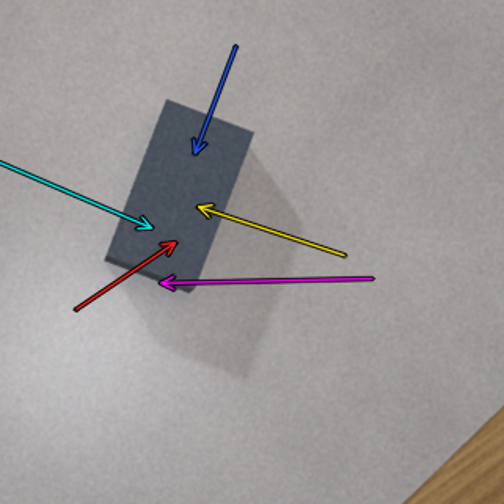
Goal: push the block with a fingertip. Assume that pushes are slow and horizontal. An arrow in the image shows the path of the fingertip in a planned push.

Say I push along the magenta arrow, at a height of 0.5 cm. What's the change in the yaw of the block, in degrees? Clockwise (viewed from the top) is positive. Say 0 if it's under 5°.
34
